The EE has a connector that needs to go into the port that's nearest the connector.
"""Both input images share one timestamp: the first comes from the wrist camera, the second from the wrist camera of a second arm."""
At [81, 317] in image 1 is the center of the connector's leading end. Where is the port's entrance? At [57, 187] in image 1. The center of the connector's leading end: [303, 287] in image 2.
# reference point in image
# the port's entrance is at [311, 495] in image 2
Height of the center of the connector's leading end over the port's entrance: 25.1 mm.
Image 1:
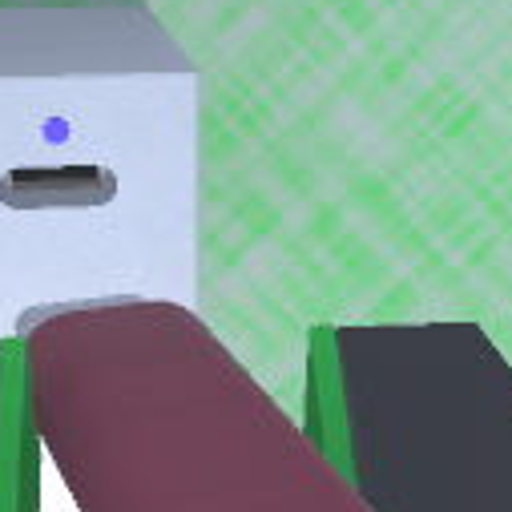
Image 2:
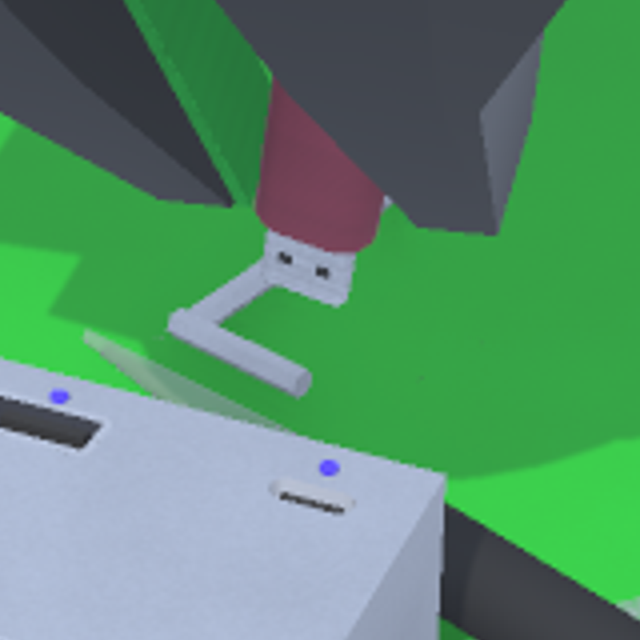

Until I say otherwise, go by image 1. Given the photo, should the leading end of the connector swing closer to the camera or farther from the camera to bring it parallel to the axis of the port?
farther

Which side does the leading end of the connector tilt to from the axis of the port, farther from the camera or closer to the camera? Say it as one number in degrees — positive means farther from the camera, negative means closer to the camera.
-2

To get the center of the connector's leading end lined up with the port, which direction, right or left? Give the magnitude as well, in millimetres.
0 mm

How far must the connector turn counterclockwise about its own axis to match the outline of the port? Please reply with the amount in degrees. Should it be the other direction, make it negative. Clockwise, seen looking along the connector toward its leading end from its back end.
-1

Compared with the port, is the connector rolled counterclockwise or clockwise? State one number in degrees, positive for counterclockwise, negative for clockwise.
1

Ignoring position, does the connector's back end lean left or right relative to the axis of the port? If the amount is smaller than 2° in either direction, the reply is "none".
right

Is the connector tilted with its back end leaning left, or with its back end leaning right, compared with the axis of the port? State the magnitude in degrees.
right, 9°

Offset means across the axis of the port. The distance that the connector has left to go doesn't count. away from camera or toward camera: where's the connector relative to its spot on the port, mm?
away from camera, 1 mm

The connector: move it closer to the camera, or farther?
Closer
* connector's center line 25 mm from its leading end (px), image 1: [209, 498]
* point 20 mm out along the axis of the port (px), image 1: [76, 268]
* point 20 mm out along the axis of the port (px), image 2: [310, 325]
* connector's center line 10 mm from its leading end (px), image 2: [319, 195]
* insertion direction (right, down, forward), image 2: [0.01, 0.70, 0.72]
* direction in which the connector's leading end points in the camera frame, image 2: [-0.13, 0.64, 0.76]
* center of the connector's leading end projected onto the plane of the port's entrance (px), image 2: [305, 504]
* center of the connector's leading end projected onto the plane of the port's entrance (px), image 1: [57, 206]

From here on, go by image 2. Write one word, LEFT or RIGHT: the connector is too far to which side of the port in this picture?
LEFT

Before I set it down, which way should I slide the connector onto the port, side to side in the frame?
Right
